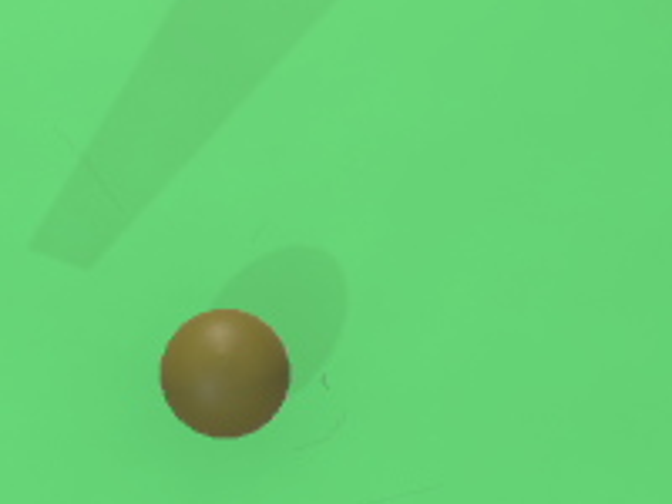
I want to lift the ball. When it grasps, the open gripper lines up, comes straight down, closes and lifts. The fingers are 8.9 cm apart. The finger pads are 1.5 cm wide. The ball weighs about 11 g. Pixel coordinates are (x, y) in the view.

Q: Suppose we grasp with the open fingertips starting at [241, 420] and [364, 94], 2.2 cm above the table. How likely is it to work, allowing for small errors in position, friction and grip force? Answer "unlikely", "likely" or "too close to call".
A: unlikely
